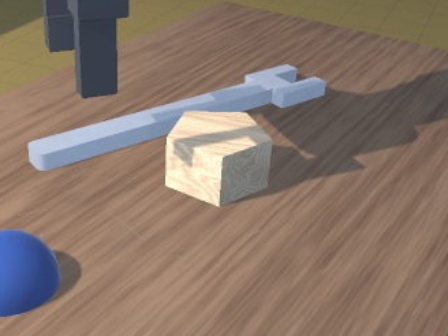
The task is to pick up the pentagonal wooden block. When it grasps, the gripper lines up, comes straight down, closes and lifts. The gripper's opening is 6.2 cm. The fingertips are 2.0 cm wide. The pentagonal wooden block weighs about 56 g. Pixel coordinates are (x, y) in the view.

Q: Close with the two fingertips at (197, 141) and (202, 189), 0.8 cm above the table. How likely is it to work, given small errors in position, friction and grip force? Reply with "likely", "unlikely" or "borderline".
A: unlikely
